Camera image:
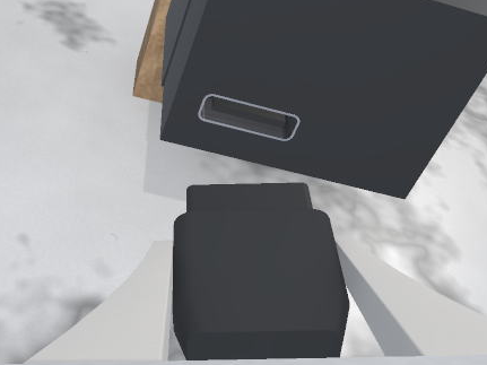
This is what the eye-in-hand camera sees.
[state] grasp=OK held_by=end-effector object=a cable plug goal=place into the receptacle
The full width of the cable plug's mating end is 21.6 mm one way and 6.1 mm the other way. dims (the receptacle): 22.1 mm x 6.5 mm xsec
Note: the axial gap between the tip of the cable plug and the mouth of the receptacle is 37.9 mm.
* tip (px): (246, 195)
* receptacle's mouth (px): (249, 117)
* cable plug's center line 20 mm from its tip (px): (256, 279)
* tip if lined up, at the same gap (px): (261, 233)
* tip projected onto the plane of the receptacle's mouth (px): (237, 83)
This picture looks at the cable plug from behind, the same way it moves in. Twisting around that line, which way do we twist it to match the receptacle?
Clockwise.
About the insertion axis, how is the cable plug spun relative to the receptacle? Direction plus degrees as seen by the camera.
CCW 18°
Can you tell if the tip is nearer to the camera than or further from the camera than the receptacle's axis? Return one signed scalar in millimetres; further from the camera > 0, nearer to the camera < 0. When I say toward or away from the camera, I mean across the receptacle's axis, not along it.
-9.7
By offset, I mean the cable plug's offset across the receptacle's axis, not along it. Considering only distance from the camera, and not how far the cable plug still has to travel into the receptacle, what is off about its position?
It is too close to the camera
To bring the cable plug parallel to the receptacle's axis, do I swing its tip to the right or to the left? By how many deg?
1° right
